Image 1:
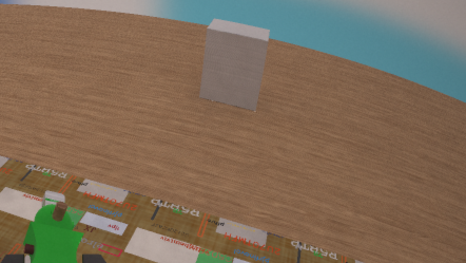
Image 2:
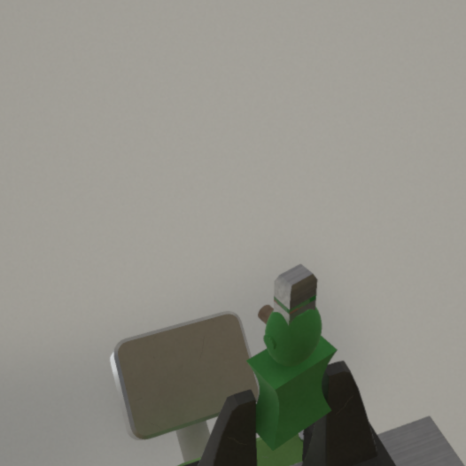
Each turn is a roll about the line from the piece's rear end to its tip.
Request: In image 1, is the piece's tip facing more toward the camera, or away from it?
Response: away
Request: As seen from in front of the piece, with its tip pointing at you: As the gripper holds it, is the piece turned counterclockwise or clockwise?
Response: counterclockwise
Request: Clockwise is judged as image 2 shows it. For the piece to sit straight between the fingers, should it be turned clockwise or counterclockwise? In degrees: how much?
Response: clockwise, 17°
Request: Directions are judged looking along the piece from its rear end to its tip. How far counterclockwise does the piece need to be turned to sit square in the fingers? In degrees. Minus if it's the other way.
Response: 17
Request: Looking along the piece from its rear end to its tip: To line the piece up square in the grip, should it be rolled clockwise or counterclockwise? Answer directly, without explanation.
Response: counterclockwise
